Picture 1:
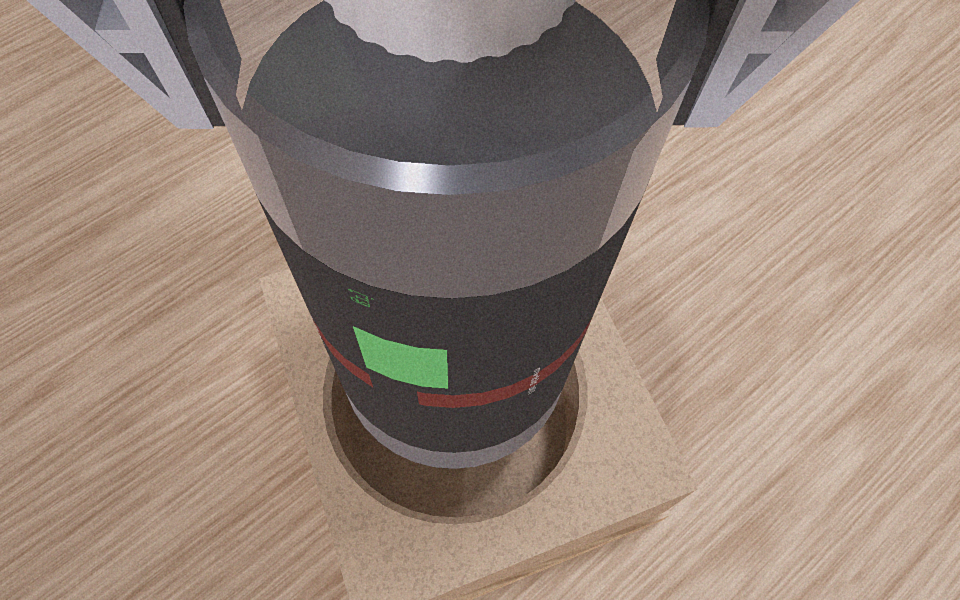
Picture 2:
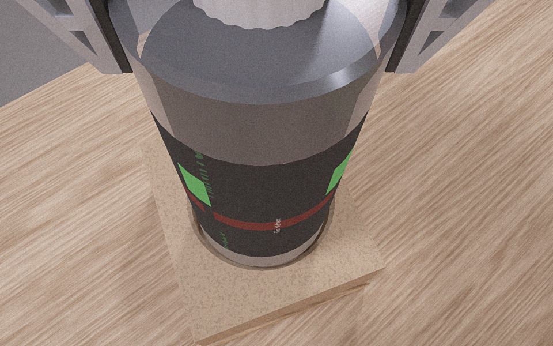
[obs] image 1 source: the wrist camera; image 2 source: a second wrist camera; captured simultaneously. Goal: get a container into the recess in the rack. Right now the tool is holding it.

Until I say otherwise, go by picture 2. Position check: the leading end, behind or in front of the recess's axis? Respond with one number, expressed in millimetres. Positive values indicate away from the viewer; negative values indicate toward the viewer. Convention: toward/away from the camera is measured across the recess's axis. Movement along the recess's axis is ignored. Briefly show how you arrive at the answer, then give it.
Picture 2: leading end at [261, 204], recess at [261, 196]
Picture 1: leading end at [454, 359], recess at [455, 387]
Let g be the gap along the axis, d the offset away from picture 2's camera, and s the offset to the right in picture 2
s ≈ 0.4 mm
In picture 2 it looks -3.7 mm out along the axis: 0.38 g + 0.92 d = -3.7
In picture 1 it looks 7.4 mm out along the axis: 0.32 g - 0.94 d + 0.14 s = 7.4
Solving: g = 5.0 mm, d = -6.1 mm
Final answer: -6.1
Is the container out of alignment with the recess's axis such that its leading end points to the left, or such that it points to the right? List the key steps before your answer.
Leading end at [261, 204]
50 mm back along its center line: [261, 154]
If it were straight, that would be at [265, 154]
The difference has a component of 3.9 px to the left
At about 2.74 px/mm, that's 3.9 / 2.74 = 1.4 mm
Its upper end leans asin(1.4 / 50) = 2° that way, so its leading end points to the right
Final answer: right
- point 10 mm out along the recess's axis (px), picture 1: [454, 374]
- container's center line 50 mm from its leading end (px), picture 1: [453, 274]
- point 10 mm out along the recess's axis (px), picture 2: [261, 188]
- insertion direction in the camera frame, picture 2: [-0.06, 0.43, 0.90]
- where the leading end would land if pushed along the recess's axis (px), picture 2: [261, 208]
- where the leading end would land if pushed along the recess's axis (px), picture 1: [455, 366]
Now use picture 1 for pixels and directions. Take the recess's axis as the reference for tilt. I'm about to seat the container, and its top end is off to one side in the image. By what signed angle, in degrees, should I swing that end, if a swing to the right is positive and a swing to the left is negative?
-2°
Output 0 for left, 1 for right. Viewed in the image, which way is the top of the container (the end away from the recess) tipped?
1
